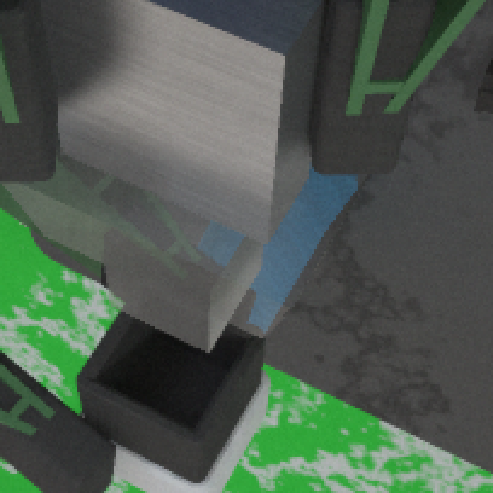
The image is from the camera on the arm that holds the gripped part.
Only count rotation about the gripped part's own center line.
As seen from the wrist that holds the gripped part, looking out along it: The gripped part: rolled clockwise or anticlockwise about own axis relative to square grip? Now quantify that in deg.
clockwise, 30°

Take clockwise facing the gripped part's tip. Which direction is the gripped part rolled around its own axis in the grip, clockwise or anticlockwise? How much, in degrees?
anticlockwise, 30°
